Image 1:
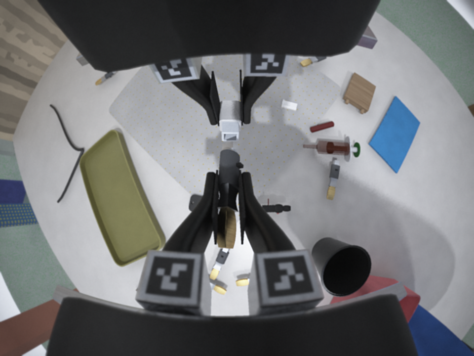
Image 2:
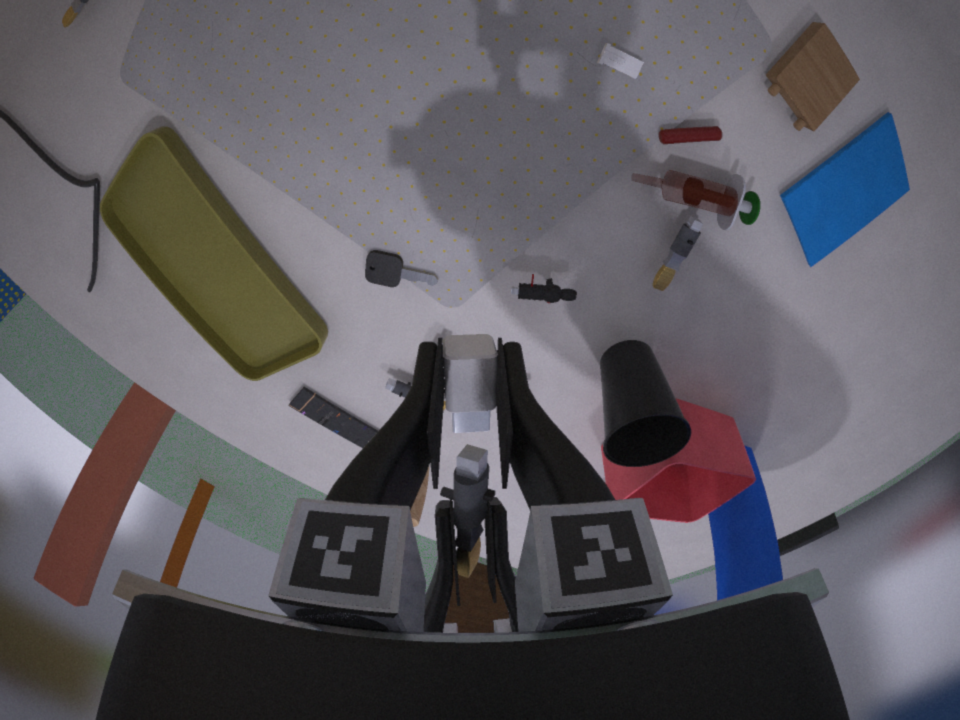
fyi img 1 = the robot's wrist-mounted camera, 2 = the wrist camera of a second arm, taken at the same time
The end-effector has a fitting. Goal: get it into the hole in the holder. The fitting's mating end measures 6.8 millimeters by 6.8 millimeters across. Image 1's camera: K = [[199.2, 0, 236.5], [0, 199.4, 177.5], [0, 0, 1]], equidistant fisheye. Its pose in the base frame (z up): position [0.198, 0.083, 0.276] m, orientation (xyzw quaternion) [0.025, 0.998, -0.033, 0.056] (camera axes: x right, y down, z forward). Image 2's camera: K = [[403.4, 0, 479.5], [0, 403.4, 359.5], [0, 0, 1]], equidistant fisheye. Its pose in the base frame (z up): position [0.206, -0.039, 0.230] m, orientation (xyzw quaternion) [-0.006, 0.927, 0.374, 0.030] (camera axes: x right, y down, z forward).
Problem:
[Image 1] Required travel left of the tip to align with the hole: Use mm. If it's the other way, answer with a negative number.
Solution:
0
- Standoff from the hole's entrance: 8 mm
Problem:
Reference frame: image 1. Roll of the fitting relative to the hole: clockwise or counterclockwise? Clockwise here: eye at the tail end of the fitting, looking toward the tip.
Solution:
Counterclockwise
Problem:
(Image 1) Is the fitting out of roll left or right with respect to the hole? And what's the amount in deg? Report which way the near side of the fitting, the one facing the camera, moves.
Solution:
29° left
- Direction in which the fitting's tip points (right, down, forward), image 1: [0.03, -0.92, 0.40]
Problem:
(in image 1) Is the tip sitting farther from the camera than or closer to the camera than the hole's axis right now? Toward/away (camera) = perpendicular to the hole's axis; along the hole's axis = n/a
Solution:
Closer
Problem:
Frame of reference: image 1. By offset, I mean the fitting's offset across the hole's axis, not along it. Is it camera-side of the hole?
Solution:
Yes.
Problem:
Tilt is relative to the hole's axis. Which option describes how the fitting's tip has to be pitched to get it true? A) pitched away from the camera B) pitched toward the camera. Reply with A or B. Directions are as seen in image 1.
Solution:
B
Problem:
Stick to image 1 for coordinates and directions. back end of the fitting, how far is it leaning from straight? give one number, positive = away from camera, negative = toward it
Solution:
-4°
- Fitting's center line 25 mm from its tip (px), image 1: (228, 187)
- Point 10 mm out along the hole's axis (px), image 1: (230, 152)
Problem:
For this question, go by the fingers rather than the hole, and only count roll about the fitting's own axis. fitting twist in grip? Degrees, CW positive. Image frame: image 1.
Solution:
-29°
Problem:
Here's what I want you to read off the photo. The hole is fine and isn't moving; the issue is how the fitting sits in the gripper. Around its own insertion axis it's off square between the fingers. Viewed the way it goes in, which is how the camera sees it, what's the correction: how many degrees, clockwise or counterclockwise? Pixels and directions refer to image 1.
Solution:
29 degrees clockwise
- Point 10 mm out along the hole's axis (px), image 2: (470, 448)
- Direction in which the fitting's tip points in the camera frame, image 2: [0.04, -0.91, -0.41]
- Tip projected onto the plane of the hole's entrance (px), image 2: (472, 431)
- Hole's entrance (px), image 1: (230, 137)
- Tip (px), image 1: (230, 145)
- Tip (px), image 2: (472, 452)
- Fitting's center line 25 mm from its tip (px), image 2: (469, 514)
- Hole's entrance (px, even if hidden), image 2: (470, 421)
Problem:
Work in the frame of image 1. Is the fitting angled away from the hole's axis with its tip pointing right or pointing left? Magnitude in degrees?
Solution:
3° right
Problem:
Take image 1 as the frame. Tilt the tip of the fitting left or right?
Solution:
Left
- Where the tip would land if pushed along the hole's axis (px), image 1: (230, 133)
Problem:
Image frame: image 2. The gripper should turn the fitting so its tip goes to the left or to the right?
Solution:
So the tip goes to the left.
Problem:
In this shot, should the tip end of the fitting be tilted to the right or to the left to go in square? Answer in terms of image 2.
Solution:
It should be tilted to the left.
